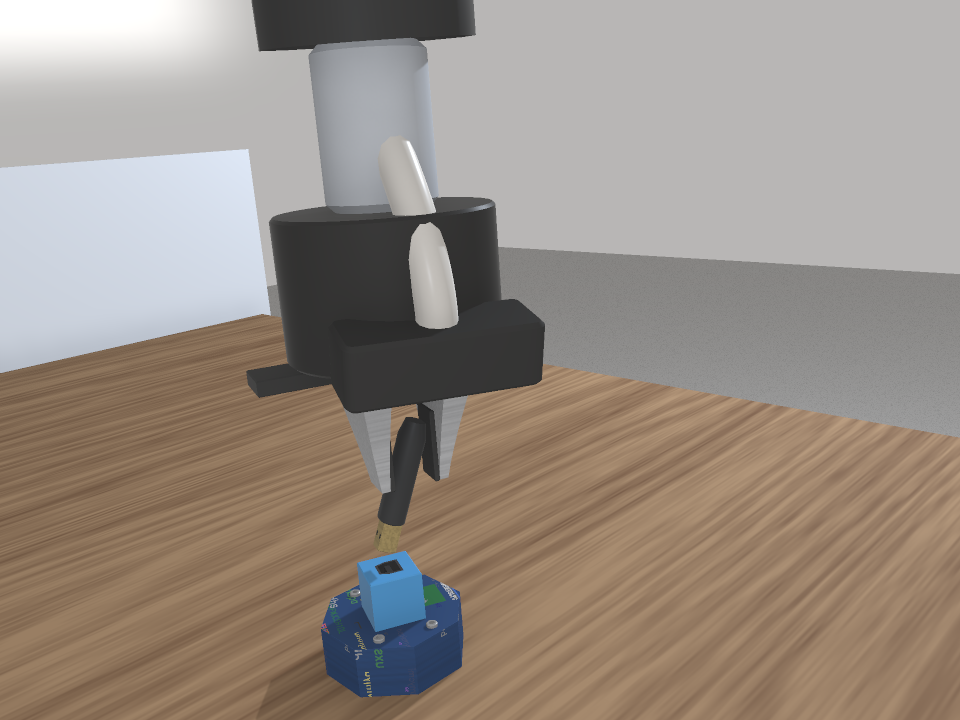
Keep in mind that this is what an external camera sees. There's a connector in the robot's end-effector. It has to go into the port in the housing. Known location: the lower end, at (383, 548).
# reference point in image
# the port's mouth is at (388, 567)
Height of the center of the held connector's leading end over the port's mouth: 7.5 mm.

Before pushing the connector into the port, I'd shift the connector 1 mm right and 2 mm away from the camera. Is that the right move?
No. That move goes the wrong way. Swing the connector's tail end 19 deg left and 4 deg toward the camera, pivoting on its lower end. Turn it 3 deg clockwise, as seen from its tail end. Move the connector 1 mm right and 2 mm toward the camera. Then push it straight in.
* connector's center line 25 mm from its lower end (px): (398, 489)
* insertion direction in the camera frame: [0.07, 0.96, 0.26]
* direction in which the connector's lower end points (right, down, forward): [-0.25, 0.96, 0.15]
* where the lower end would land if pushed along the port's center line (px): (385, 565)
